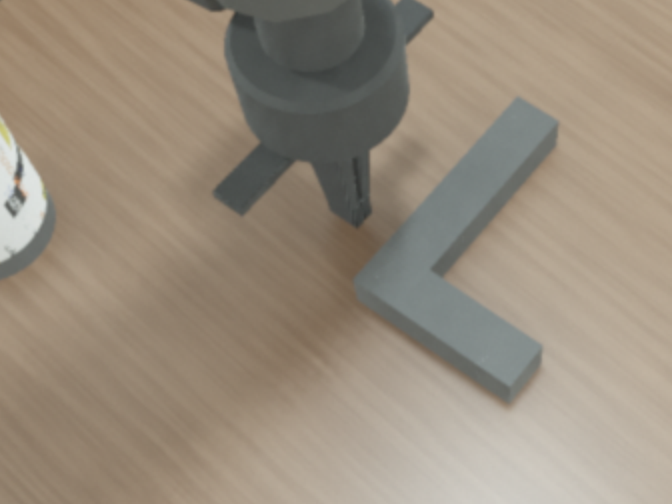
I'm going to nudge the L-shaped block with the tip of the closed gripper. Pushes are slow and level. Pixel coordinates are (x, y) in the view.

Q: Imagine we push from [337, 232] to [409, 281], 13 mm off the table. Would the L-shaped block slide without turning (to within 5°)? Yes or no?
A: No
